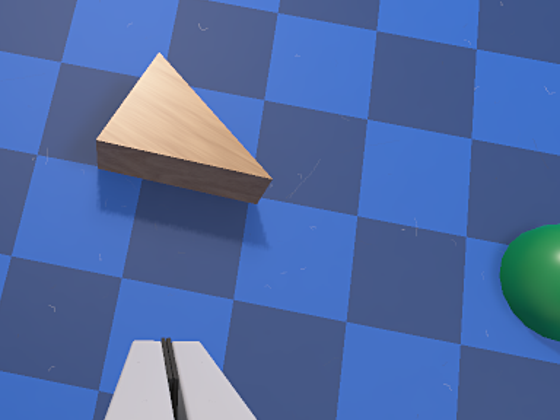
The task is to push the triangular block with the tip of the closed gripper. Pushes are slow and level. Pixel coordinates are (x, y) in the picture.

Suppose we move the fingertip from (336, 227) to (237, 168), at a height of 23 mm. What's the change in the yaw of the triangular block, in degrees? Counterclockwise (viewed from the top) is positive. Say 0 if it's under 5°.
0

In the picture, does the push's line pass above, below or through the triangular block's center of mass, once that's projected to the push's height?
Through it

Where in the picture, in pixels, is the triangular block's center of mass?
(172, 138)

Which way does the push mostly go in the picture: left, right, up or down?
left
